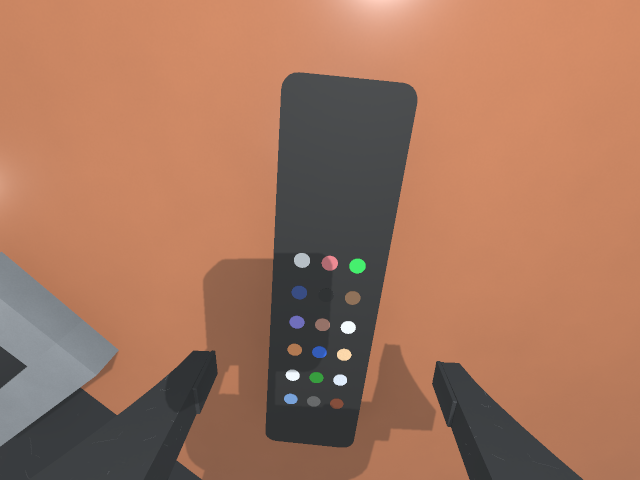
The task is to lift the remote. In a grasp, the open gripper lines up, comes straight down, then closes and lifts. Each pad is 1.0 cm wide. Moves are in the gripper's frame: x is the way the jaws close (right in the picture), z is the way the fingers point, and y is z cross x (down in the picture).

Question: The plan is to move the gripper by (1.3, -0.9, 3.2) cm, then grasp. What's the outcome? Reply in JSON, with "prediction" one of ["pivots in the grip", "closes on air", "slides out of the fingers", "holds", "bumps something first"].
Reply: {"prediction": "closes on air"}
